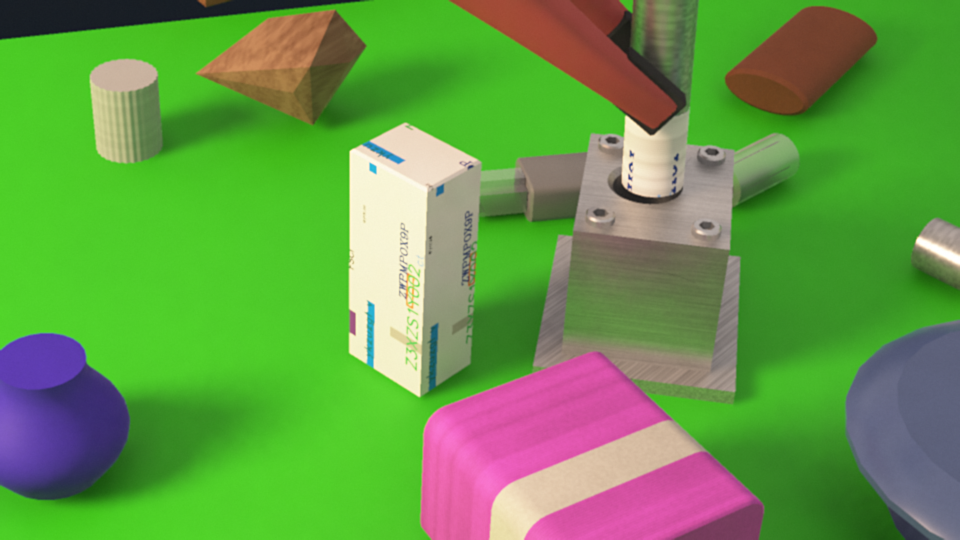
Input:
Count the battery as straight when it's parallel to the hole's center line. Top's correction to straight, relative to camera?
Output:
3° toward the camera.

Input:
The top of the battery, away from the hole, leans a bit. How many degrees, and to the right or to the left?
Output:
3° to the left

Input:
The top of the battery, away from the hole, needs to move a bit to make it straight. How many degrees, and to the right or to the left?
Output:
3° to the right

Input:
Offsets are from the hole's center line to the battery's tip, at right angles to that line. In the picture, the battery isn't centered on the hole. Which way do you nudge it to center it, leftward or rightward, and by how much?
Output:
Leftward, 1.6 mm
